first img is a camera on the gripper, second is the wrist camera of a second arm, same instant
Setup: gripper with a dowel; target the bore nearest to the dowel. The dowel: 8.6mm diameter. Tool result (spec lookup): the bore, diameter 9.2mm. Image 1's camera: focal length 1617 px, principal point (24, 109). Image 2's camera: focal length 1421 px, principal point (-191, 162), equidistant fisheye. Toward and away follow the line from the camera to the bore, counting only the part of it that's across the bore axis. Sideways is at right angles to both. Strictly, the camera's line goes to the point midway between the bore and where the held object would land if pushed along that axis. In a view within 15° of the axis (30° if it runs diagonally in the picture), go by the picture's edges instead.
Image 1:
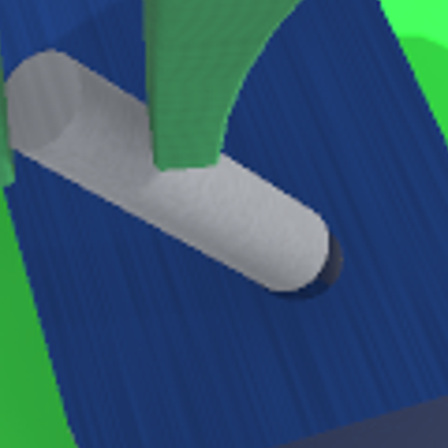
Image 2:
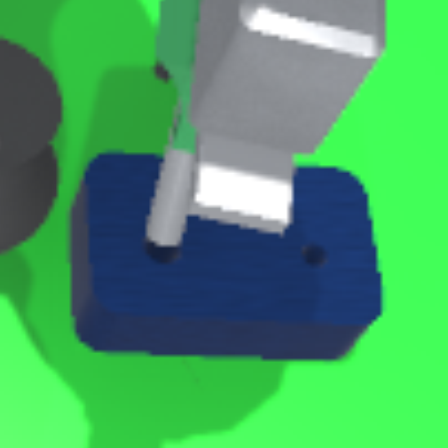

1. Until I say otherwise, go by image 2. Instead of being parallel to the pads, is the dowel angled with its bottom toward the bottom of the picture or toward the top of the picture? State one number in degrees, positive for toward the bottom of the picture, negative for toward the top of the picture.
34
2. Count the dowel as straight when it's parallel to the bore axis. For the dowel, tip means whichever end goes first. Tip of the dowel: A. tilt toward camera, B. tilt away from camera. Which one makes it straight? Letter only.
B
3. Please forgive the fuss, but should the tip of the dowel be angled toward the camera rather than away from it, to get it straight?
No
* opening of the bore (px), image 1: (295, 258)
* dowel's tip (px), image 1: (289, 248)
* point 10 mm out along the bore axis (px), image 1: (292, 210)
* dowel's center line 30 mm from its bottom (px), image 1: (108, 142)
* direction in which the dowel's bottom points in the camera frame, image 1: [0.62, 0.36, 0.70]
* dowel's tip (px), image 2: (162, 236)
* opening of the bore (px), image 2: (161, 246)
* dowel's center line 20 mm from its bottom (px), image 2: (182, 162)
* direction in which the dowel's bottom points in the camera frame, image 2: [-0.10, 0.87, 0.48]
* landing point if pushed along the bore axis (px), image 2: (158, 243)
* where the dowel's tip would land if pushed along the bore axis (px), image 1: (290, 266)
